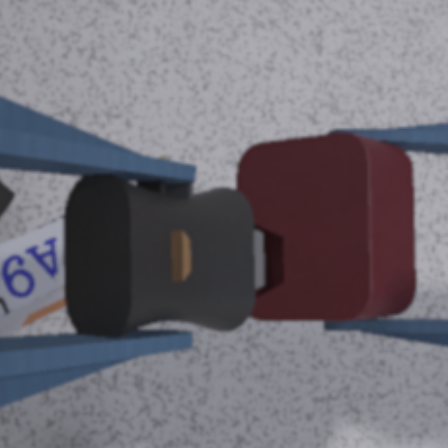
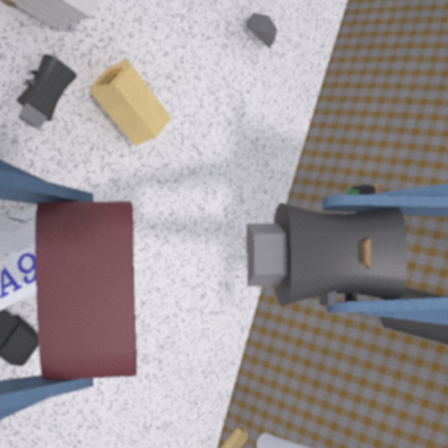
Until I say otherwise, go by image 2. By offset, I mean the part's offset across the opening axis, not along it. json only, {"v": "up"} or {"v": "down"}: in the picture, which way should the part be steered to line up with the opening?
{"v": "down"}

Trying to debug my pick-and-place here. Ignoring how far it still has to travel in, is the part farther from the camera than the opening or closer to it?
Closer
